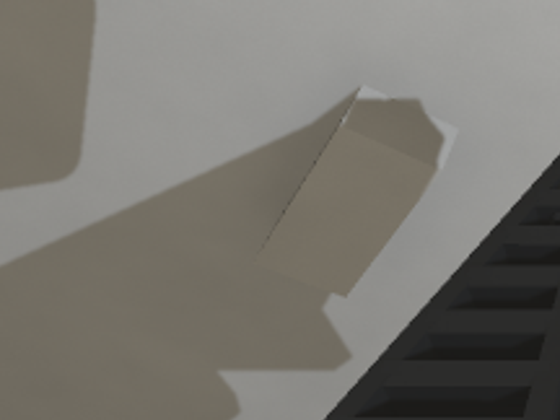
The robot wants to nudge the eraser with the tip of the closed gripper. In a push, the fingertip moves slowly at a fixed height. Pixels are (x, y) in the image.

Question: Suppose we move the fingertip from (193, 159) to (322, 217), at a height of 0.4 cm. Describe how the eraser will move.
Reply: It slides, and turns counterclockwise by about 30° (seen from above).

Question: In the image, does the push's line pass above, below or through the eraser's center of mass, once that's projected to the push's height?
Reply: Below it

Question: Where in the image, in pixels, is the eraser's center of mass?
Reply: (353, 197)

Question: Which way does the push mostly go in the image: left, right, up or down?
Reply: right
